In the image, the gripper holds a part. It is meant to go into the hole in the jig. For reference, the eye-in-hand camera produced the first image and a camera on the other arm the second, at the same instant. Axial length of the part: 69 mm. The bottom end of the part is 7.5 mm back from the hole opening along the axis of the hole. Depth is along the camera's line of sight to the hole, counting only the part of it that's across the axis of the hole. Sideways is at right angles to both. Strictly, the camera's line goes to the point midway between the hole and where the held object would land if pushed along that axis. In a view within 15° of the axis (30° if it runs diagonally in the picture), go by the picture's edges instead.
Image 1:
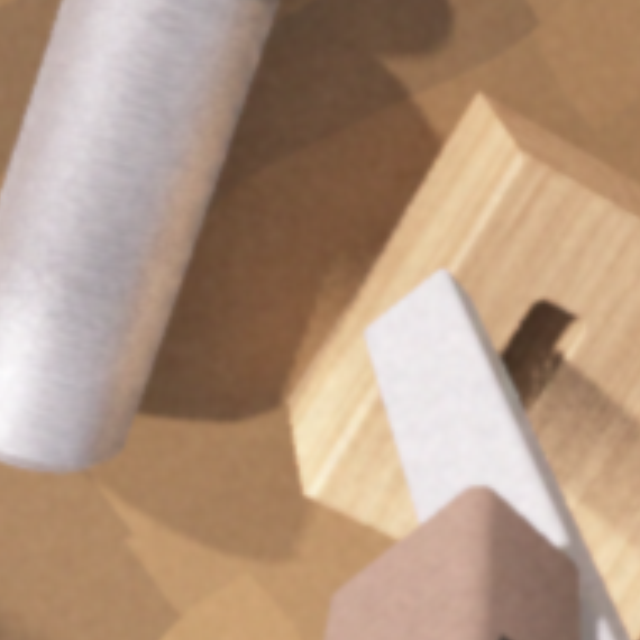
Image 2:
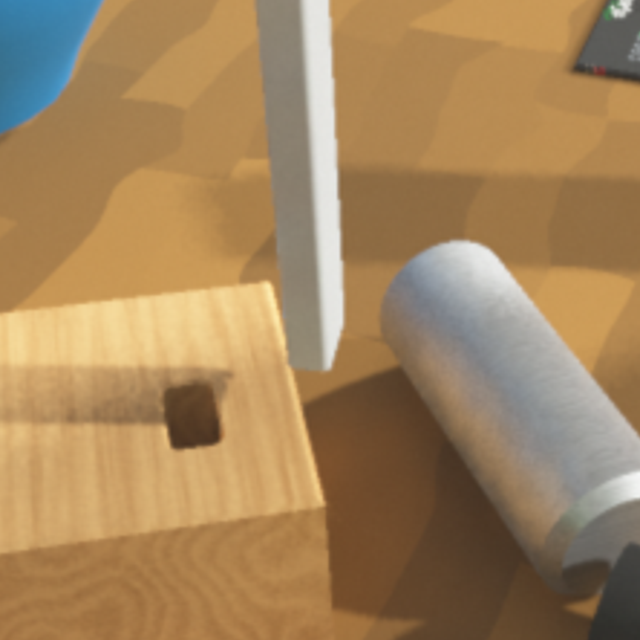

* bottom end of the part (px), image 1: (418, 316)
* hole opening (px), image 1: (534, 356)
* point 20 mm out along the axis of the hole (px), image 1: (577, 440)
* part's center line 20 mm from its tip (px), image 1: (450, 402)
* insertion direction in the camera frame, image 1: [-0.20, -0.29, 0.94]
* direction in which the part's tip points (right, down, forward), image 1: [-0.20, -0.29, 0.94]
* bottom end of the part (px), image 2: (316, 343)
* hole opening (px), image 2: (190, 413)
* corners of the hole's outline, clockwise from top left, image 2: (160, 385), (211, 379), (222, 442), (169, 449)
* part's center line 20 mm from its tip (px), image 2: (304, 177)
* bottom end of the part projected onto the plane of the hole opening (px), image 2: (319, 396)
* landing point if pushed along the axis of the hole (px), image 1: (408, 289)

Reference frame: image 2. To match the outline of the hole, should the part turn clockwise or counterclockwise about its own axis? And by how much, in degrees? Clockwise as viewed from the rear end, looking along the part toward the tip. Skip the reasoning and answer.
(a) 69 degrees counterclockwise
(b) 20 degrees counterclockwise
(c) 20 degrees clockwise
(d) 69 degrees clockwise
b

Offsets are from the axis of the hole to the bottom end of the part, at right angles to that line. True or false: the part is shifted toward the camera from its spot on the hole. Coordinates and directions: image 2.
False

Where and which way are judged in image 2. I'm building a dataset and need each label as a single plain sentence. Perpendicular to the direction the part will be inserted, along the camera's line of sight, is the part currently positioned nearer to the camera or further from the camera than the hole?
It is positioned further from the camera.

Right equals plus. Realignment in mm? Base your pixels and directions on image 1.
8.5 mm

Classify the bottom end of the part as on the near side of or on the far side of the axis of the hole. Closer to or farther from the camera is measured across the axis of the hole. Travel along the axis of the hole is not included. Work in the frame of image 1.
near side

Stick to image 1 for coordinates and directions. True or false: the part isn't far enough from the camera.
True
